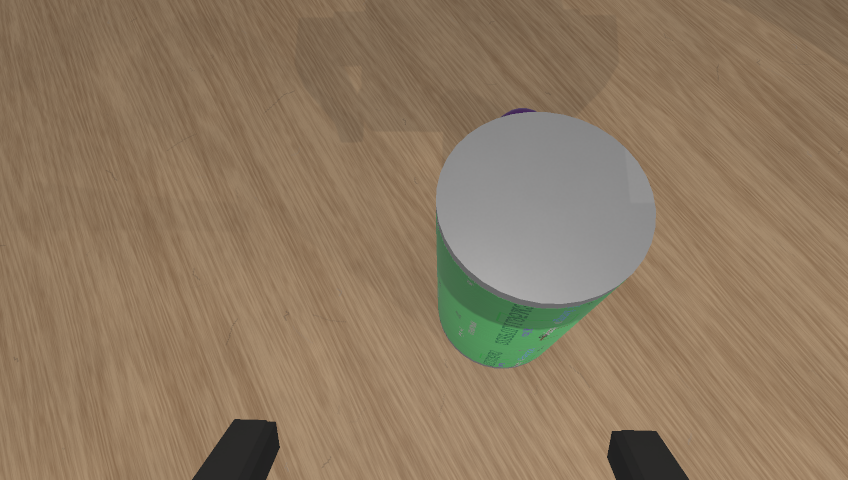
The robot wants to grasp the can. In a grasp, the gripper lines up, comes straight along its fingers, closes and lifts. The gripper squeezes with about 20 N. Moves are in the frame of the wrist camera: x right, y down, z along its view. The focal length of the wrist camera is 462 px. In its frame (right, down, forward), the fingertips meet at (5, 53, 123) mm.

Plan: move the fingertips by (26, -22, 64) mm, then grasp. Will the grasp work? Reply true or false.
false
